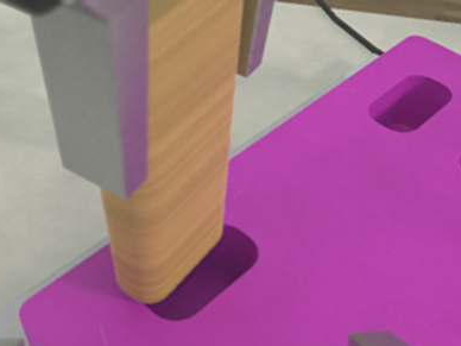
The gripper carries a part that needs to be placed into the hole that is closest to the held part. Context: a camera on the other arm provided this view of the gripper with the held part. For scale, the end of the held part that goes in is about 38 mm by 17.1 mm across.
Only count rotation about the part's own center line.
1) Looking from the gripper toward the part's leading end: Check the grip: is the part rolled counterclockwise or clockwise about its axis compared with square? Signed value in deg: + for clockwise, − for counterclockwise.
5
